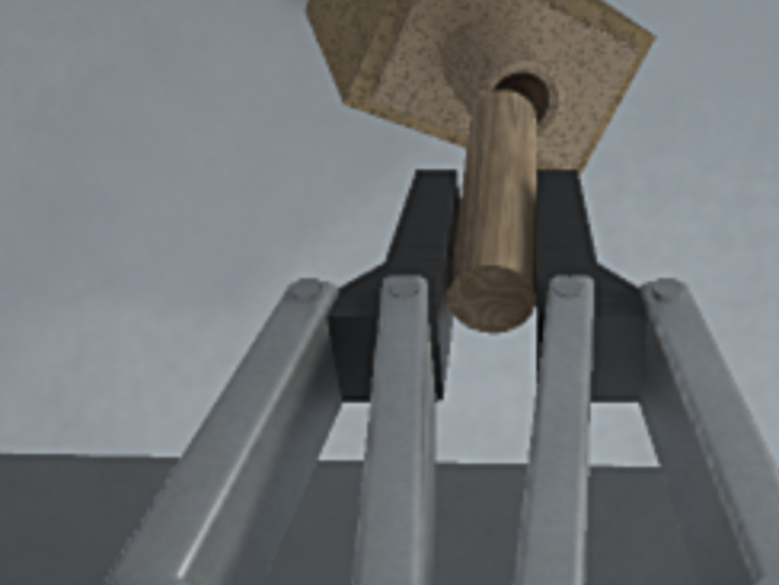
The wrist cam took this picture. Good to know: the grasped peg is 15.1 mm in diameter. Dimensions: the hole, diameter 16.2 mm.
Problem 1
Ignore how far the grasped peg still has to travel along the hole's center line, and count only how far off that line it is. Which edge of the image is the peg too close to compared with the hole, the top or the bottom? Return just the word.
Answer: top
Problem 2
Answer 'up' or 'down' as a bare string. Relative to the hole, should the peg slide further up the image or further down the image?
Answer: down
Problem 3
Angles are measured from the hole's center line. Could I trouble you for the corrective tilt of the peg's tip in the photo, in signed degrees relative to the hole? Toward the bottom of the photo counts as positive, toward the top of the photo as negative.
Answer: +4°
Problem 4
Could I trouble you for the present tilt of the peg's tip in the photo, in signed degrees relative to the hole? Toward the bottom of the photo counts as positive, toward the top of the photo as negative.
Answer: -4°
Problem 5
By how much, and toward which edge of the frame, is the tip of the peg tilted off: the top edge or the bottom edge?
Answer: 4° toward the top edge
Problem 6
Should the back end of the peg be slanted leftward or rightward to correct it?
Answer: It should be slanted rightward.
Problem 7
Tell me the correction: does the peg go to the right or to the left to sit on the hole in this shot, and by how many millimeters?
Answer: To the right, 7.9 millimeters
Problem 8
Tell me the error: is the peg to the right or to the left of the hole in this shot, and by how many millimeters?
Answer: To the left, 7.9 millimeters
